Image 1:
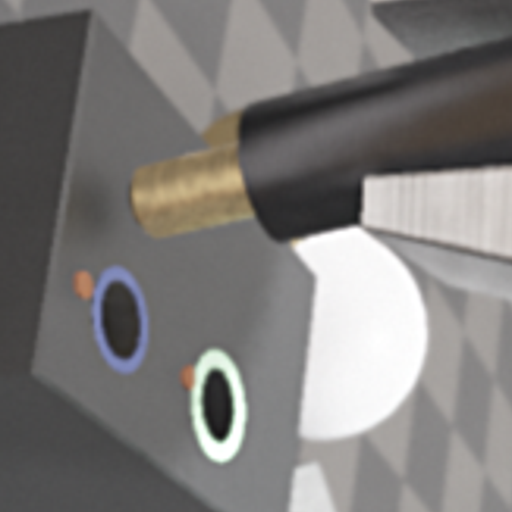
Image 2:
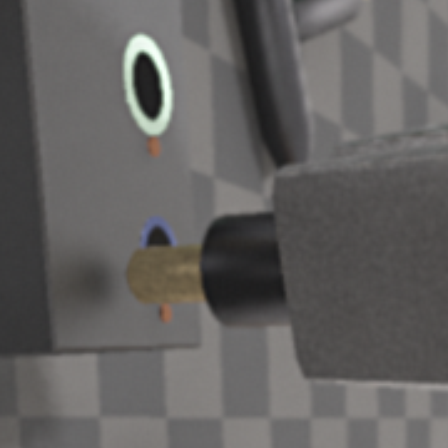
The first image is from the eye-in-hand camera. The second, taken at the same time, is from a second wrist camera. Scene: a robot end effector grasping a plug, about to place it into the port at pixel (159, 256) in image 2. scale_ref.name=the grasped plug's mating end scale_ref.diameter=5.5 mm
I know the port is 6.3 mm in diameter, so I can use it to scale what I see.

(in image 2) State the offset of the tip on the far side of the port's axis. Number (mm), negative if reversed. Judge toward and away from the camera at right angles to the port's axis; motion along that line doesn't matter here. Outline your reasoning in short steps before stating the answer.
Image 2: tip at (137, 276), port at (159, 256)
Image 1: tip at (141, 204), port at (120, 320)
Let g be the gap along the axis, d the offset away from image 2's camera, and s the offset downward in image 2
s ≈ 1.8 mm
In image 2 it looks -2.5 mm out along the axis: 0.88 g + 0.48 d = -2.5
In image 1 it looks -8.6 mm across the axis (down is positive): 0.92 d - 0.4 s = -8.6
Solving: g = 1.8 mm, d = -8.6 mm
Answer: -8.6
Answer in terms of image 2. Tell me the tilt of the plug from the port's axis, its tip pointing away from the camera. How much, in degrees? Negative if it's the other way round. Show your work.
If it were straight, the plug would be seen about 60° from end-on
It's seen about 54° from end-on
Its back end leans 60 - 54 = 6° toward the camera, so its tip points away from the camera
Answer: +6
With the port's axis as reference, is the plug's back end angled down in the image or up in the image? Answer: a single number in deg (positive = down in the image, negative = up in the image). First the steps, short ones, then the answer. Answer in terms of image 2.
Tip at (137, 276)
10 mm back along its center line: (220, 272)
If it were straight, that would be at (226, 269)
The difference has a component of 2.4 px down in the image
At about 10.72 px/mm, that's 2.4 / 10.72 = 0.2 mm
Its back end leans asin(0.2 / 10) = 1° that way, so its tip points up in the image
Answer: +1
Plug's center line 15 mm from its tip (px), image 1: (318, 162)
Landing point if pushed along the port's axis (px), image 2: (121, 277)
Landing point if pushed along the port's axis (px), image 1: (119, 207)
